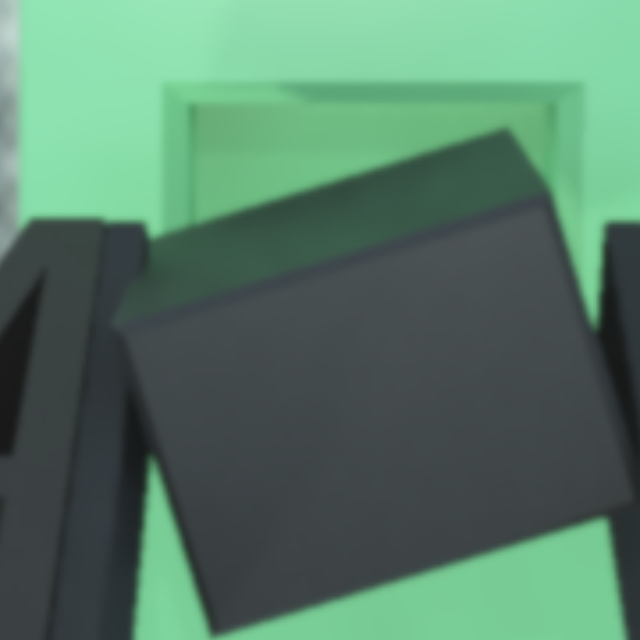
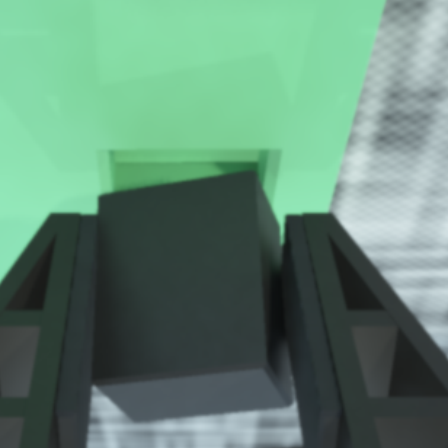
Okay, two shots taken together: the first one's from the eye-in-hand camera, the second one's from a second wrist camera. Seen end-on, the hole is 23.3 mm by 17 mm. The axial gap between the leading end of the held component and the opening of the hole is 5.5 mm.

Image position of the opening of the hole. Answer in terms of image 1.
(372, 241)

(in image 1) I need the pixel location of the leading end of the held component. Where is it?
(368, 308)

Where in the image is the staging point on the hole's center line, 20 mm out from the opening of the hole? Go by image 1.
(379, 303)

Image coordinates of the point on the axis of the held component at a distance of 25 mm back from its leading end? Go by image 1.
(379, 405)

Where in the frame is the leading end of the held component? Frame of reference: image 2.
(191, 207)

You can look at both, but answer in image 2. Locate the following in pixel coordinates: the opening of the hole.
(188, 185)

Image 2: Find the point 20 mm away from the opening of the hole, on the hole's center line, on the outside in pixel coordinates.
(190, 310)

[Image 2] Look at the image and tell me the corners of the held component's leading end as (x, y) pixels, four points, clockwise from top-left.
(103, 193), (251, 169), (275, 220), (138, 240)

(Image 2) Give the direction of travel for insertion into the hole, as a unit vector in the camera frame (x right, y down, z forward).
[0.00, -0.82, 0.58]

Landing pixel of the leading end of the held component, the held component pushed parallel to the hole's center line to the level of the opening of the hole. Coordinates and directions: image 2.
(190, 174)

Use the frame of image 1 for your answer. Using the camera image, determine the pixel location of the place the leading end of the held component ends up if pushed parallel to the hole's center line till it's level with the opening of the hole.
(367, 291)

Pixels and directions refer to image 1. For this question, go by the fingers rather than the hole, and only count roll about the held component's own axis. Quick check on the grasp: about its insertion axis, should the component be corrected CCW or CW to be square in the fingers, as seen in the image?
CW

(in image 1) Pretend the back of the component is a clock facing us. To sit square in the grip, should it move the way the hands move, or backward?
It should move the way the hands move, 17°.

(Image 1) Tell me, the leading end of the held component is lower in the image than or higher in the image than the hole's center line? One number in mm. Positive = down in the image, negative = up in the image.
3

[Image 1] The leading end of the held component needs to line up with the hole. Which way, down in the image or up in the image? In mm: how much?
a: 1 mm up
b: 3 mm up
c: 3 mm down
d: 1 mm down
b

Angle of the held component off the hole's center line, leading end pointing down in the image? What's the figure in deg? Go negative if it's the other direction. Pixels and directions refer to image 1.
0

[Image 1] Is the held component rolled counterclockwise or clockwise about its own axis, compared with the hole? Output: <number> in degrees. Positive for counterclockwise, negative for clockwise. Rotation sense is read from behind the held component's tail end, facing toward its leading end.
17
